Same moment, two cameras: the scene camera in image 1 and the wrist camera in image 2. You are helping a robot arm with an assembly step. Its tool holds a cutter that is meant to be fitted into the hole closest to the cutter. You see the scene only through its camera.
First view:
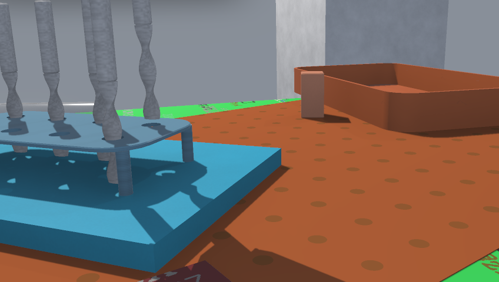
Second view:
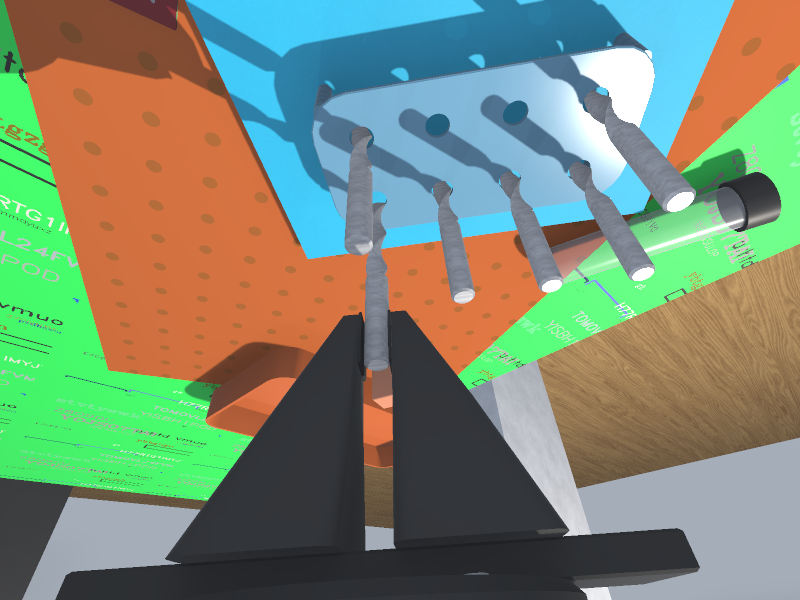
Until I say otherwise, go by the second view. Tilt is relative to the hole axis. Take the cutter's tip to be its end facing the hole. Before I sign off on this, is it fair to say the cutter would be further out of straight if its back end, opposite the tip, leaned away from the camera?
No
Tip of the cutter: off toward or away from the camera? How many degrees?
Away, 2.0°
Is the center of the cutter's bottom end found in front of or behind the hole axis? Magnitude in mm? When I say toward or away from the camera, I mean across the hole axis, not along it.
1 mm behind
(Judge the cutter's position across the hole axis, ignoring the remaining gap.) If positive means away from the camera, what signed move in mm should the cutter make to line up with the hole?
-1 mm
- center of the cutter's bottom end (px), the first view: (152, 118)
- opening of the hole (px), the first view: (151, 124)
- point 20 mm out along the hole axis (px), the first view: (147, 78)
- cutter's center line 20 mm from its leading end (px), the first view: (147, 72)
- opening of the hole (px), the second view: (376, 200)
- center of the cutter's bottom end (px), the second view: (376, 206)
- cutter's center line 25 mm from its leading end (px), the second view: (376, 248)
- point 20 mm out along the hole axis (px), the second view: (376, 234)
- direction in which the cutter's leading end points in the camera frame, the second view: [-0.05, -0.75, 0.66]
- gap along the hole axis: 2 mm
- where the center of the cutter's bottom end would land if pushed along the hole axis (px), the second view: (376, 202)
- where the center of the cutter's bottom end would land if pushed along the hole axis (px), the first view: (152, 124)
